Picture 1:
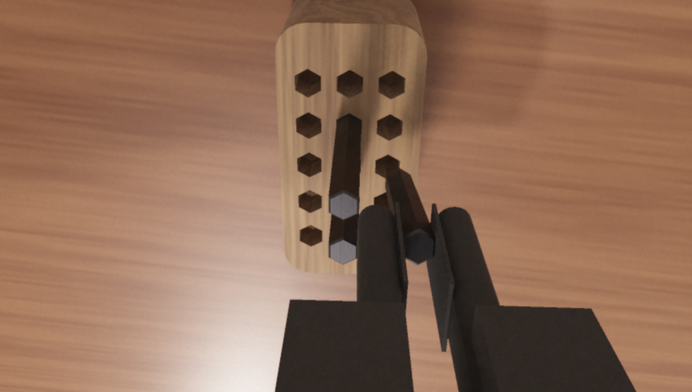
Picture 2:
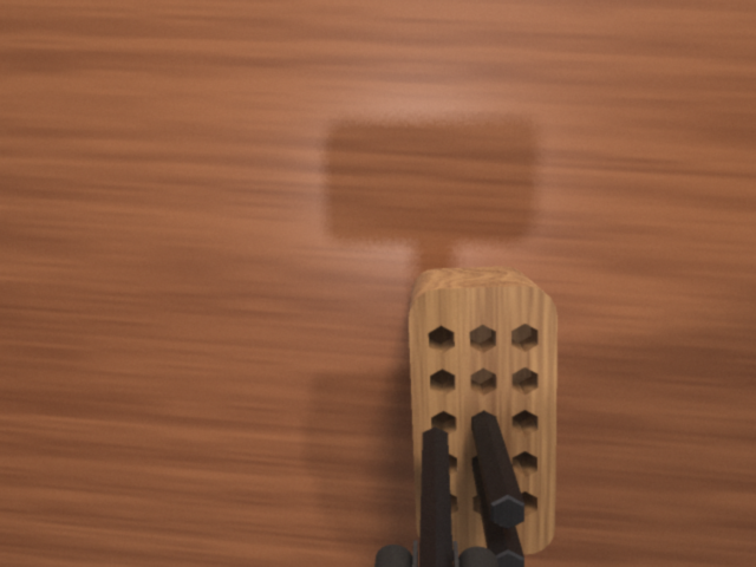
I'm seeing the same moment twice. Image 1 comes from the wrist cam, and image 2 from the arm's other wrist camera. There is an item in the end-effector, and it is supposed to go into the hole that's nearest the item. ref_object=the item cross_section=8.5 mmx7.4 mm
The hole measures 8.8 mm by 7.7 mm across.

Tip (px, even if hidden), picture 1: (397, 180)
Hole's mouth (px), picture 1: (387, 167)
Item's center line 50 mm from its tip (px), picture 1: (415, 238)
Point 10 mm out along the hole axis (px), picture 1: (388, 182)
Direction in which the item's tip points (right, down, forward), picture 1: [0.00, -0.28, 0.96]
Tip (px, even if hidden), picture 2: (435, 437)
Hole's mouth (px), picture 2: (443, 424)
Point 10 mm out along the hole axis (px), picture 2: (445, 439)
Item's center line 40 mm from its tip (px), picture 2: (436, 557)
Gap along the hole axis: 8.6 mm
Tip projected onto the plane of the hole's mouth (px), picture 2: (434, 424)
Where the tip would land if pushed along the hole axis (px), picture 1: (396, 167)

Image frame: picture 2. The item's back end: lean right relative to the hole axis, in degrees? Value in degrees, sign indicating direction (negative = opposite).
-2

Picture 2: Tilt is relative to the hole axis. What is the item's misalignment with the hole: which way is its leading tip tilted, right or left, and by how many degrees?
Right, 2 degrees

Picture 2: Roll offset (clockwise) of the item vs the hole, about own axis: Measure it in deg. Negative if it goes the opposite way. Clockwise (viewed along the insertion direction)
0

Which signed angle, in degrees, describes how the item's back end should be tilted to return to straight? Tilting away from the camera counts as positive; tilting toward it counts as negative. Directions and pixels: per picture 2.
-14°

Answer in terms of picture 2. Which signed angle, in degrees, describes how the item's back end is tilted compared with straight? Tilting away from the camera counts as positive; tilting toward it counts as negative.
+14°
